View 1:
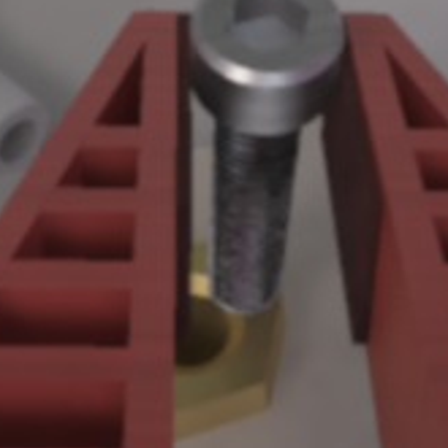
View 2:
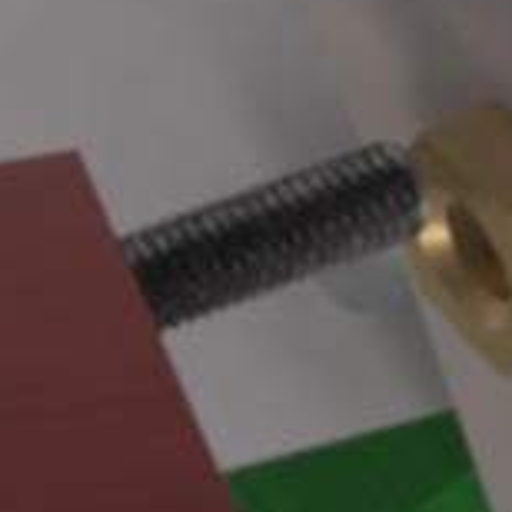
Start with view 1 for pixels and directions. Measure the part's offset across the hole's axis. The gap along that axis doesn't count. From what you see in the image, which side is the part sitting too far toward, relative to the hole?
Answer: The right

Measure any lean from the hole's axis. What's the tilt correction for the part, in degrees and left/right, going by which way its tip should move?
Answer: 7.4° right

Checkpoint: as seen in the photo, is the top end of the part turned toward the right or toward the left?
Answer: right

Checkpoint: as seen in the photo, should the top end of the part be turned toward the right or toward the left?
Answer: left

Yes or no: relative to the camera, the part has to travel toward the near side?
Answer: Yes

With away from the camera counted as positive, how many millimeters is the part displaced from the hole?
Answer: 3 mm

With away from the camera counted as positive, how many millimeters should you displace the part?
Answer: -3 mm

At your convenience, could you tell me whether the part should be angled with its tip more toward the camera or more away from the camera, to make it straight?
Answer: Toward
